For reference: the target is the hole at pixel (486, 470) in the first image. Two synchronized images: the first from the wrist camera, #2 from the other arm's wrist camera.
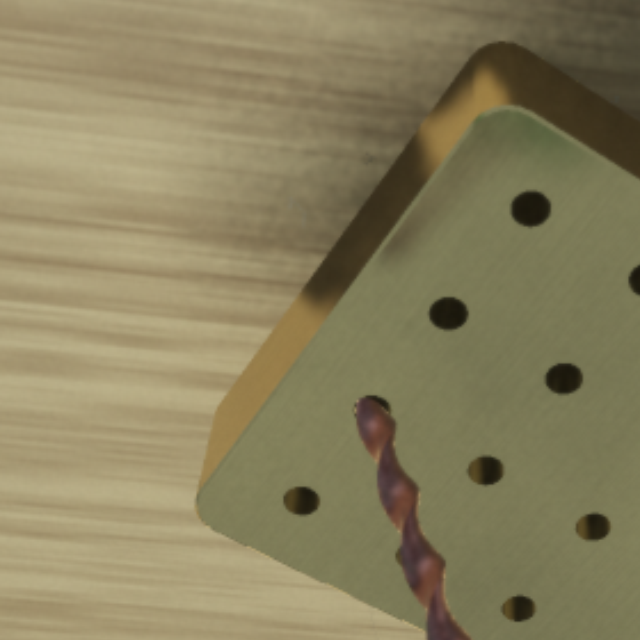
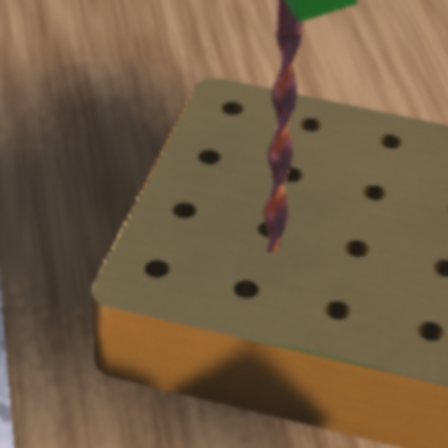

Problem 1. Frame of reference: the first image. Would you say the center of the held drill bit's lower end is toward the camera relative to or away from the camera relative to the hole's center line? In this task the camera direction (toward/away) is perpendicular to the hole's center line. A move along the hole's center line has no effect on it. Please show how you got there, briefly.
The first image: leading end at [371, 407], hole at [486, 470]
The second image: leading end at [273, 247], hole at [357, 248]
Let g be the gap along the axis, d the offset away from the first image's camera, and s the offset to the right in the first image
s ≈ -13.5 mm
In the first image it looks -7.1 mm out along the axis: 0.61 g + 0.79 d + 0.04 s = -7.1
In the second image it looks -13.8 mm across the axis (right is positive): 0.9 d - 0.44 s = -13.8
Solving: g = 17.7 mm, d = -21.9 mm
=> toward

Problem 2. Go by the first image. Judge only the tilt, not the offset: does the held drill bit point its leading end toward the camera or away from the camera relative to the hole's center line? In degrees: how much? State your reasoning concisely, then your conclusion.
If it were straight, the held drill bit would be seen about 36° from end-on
It's seen about 42° from end-on
Its tail end leans 42 - 36 = 6° away from the camera, so its leading end points toward the camera
=> toward, 6°

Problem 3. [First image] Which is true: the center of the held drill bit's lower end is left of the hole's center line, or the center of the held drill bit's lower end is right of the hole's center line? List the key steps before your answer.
Leading end at [371, 407], hole at [486, 470]
Gap along the axis ≈ 17.5 mm
Pushed straight in, it lands at [377, 321]
Its miss has a component of 110.8 px left
Scale that way ≈ 8.23 px/mm
Offset = 110.8 / 8.23 = 13.5 mm
=> left

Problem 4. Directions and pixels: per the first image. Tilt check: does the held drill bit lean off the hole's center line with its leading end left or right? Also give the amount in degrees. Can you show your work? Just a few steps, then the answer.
Leading end at [371, 407]
30 mm back along its center line: [439, 613]
If it were straight, that would be at [355, 600]
The difference has a component of 83.7 px right
At about 10.91 px/mm, that's 83.7 / 10.91 = 7.7 mm
Its tail end leans asin(7.7 / 30) = 15° that way, so its leading end points left
=> left, 15°
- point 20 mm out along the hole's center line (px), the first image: [489, 578]
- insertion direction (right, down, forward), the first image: [-0.04, -0.52, 0.85]
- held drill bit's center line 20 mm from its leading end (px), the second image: [281, 137]
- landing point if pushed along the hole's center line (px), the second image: [267, 320]
